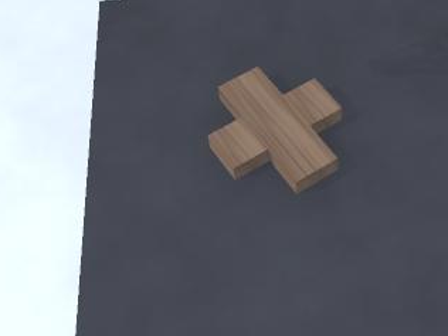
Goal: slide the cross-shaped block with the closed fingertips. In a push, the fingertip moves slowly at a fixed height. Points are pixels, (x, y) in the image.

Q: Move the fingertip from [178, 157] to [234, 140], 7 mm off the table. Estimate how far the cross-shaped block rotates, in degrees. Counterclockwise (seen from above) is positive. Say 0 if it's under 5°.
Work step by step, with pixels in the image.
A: In the image, it goes mostly right.
The center of mass is at [276, 127].
The push's line passes through the center of mass.
Pushing right, through the center of mass, slides it with almost no turn.
Answer: 0
